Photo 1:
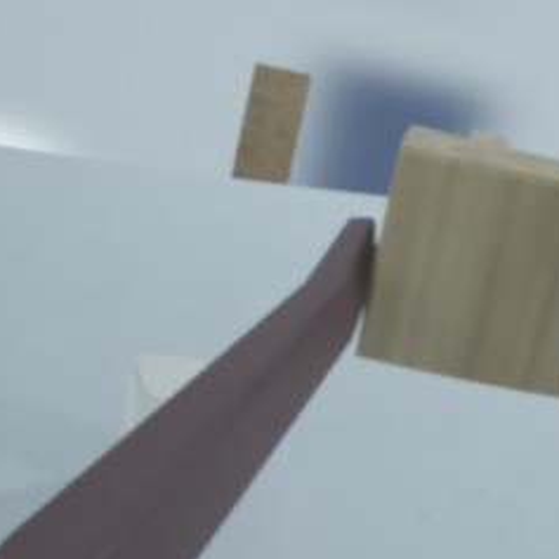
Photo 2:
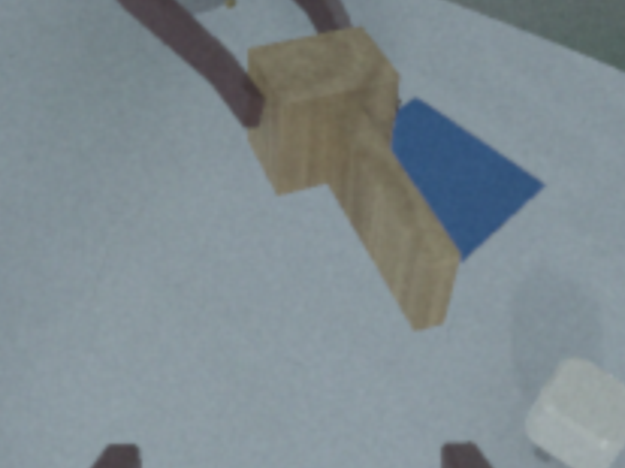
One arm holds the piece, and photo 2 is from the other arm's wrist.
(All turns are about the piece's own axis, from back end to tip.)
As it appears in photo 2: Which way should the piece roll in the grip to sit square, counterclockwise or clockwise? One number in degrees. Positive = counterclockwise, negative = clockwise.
-14

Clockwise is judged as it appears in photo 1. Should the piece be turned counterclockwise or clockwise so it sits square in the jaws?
Counterclockwise

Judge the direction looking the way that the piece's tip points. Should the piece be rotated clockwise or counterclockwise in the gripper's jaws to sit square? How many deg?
14 deg counterclockwise

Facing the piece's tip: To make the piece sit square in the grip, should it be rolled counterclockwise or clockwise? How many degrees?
14 deg clockwise

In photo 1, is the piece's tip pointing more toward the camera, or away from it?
Away
